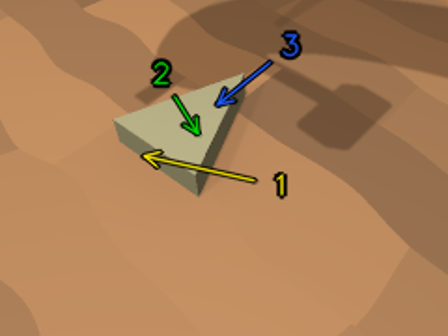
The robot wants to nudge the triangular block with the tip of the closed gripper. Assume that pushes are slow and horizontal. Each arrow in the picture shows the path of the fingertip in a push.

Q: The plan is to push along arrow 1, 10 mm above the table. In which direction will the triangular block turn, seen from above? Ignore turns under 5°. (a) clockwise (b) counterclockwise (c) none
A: a
